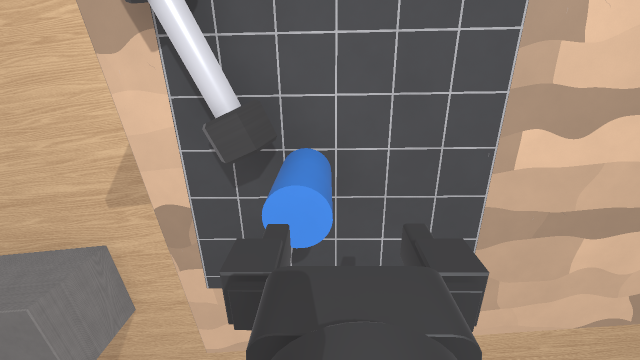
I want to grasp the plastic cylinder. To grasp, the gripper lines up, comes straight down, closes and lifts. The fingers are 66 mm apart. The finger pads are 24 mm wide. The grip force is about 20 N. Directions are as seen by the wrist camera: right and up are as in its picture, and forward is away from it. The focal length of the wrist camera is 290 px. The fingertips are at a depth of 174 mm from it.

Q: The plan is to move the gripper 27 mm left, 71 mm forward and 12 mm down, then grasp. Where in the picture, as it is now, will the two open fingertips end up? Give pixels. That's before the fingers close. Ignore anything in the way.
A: (267, 236) and (344, 236)

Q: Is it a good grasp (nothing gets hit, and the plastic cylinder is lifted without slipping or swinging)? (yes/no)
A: no

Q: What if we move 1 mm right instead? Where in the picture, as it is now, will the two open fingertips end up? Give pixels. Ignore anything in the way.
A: (293, 240) and (403, 240)

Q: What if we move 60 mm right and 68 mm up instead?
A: (389, 127) and (501, 126)

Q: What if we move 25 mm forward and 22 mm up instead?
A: (294, 200) and (390, 200)

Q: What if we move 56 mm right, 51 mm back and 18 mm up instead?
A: (409, 223) and (568, 223)

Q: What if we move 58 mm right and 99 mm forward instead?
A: (362, 218) and (433, 218)

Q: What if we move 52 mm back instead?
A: (278, 265) and (436, 266)

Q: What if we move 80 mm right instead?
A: (424, 240) and (536, 240)
